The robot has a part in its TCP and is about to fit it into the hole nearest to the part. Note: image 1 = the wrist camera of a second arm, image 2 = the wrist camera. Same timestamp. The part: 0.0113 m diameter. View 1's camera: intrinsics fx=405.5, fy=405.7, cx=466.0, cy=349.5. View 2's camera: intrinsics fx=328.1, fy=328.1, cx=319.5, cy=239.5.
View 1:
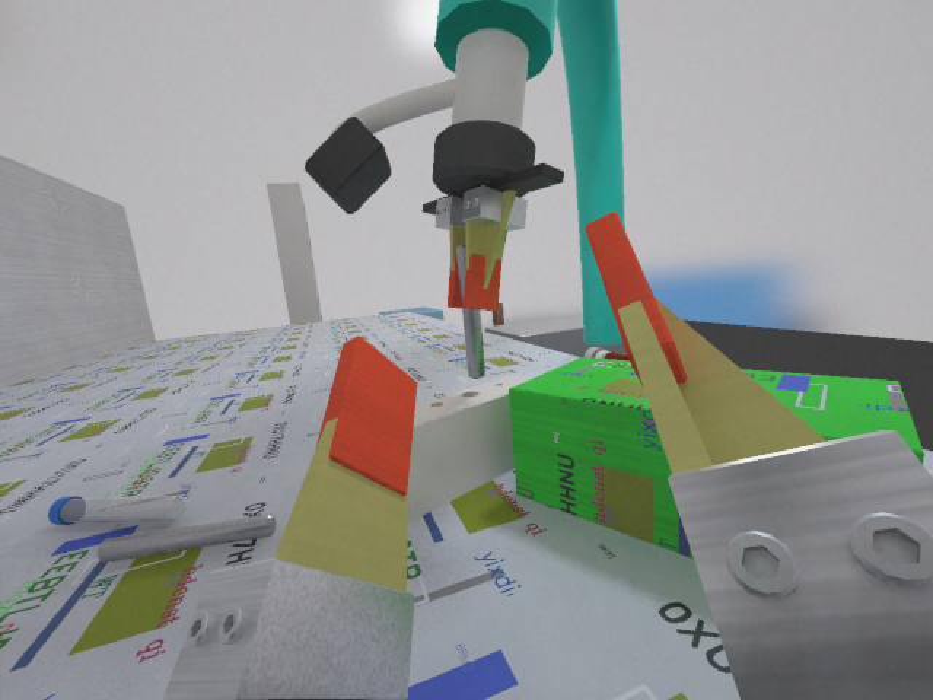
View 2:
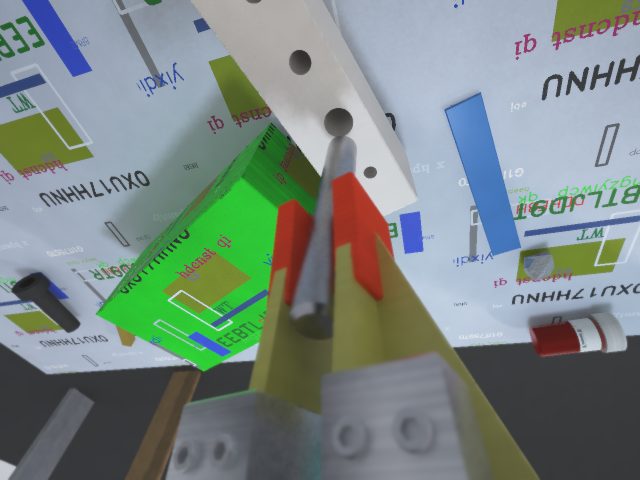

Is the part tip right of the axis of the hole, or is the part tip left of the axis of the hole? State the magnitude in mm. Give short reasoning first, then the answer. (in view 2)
Tip at (342, 148), hole at (338, 122)
Gap along the axis ≈ 10.2 mm
Pushed straight in, it lands at (343, 138)
Its miss has a component of 6.4 px right
Scale that way ≈ 2.46 px/mm
Offset = 6.4 / 2.46 = 2.6 mm
Answer: Right, 2.6 mm

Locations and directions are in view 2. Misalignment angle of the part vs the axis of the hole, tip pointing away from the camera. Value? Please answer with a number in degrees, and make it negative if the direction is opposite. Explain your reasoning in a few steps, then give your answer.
If it were straight, the part would be seen about 24° from end-on
It's seen about 24° from end-on
Its rear end leans 24 - 24 = 0°
Answer: 0

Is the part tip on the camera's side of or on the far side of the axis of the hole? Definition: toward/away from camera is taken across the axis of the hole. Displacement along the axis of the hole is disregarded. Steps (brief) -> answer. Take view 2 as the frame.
View 2: tip at (342, 148), hole at (338, 122)
View 1: tip at (477, 377), hole at (469, 394)
Let g be the gap along the axis, d the offset away from view 2's camera, and s the offset to the right in view 2
s ≈ 2.6 mm
In view 2 it looks 9.1 mm out along the axis: 0.34 g + 0.94 d - 0.03 s = 9.1
In view 1 it looks 10.5 mm out along the axis: 0.96 g + 0.29 s = 10.5
Solving: g = 10.2 mm, d = 6.1 mm
Answer: Far side

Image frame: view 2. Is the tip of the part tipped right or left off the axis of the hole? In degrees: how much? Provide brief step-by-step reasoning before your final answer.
Tip at (342, 148)
50 mm back along its center line: (331, 224)
If it were straight, that would be at (336, 225)
The difference has a component of 5.0 px left
At about 3.68 px/mm, that's 5.0 / 3.68 = 1.4 mm
Its rear end leans asin(1.4 / 50) = 2° that way, so its tip points right
Answer: Right, 2°
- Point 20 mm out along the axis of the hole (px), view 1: (466, 364)
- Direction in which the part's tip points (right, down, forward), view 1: [0.09, 0.97, 0.21]
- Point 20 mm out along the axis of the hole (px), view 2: (336, 143)
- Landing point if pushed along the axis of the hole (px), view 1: (478, 392)

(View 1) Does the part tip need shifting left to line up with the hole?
Yes

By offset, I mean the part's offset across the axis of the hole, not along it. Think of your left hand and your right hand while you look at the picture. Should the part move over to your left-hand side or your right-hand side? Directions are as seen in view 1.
It should move over to the left-hand side.
